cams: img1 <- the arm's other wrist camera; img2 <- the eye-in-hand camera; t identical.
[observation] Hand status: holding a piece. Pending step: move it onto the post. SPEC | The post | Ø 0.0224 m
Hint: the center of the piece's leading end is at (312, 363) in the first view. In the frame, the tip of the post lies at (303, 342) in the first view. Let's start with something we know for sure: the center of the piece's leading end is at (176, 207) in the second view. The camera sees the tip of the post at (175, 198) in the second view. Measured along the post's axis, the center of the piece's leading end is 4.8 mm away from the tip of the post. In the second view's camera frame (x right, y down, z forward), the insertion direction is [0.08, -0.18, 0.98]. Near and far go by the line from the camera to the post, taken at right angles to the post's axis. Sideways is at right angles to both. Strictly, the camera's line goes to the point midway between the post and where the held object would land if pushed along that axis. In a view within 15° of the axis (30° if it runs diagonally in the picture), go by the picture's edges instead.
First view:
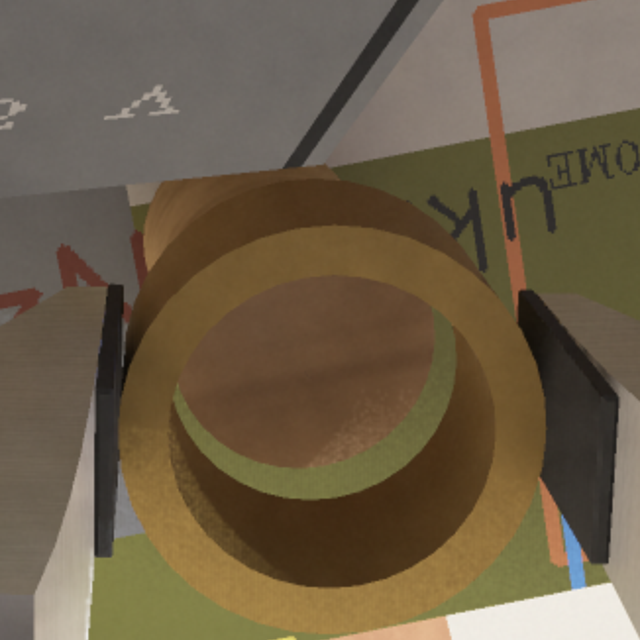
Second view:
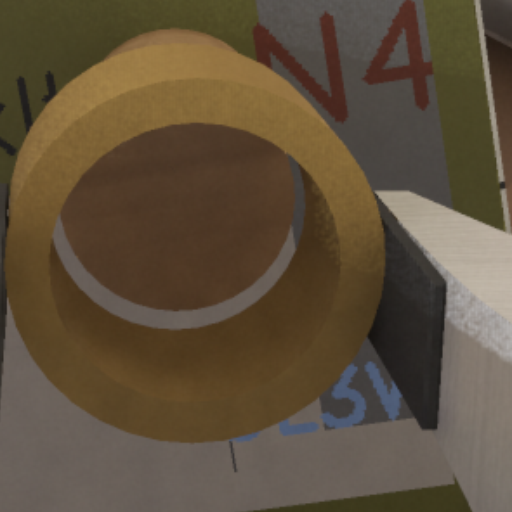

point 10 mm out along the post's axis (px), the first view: (322, 379)
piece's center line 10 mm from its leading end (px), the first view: (322, 400)
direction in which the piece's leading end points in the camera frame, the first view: [0.01, -0.19, 0.98]
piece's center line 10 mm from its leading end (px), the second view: (186, 237)
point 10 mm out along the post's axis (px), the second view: (176, 225)
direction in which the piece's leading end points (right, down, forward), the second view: [0.01, -0.19, 0.98]
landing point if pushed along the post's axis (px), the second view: (176, 195)
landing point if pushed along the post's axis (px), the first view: (303, 346)
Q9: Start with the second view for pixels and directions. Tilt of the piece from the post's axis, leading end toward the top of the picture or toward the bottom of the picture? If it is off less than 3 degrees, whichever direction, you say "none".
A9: none
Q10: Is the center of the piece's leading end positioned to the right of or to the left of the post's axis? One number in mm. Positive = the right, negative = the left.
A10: 0.0
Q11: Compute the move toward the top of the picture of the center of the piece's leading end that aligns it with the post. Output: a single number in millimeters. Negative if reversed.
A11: -0.3
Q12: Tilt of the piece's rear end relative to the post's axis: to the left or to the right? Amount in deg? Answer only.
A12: right, 4 degrees
